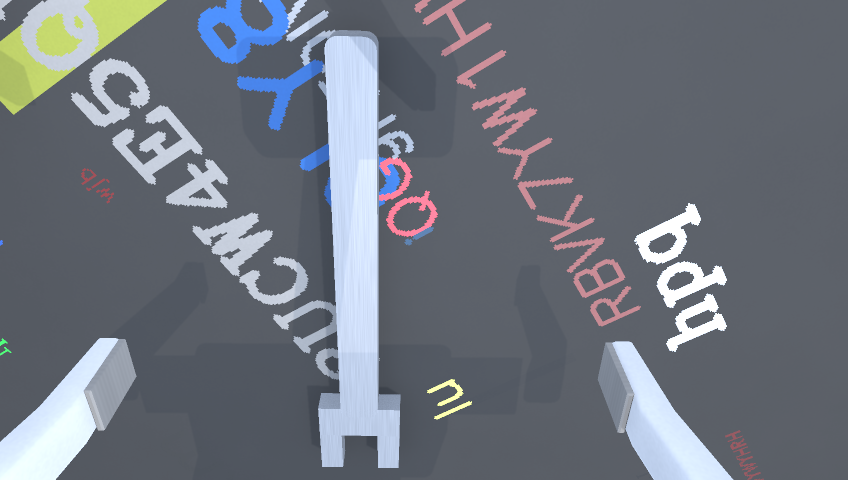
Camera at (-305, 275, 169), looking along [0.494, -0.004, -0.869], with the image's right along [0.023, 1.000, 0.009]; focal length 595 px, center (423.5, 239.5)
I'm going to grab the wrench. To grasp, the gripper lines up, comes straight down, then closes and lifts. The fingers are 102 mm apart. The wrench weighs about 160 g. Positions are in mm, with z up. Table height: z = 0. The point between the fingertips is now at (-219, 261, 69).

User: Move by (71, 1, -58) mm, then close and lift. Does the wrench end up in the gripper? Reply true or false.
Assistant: false

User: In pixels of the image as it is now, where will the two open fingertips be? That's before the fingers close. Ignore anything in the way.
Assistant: (253, 402) and (536, 404)
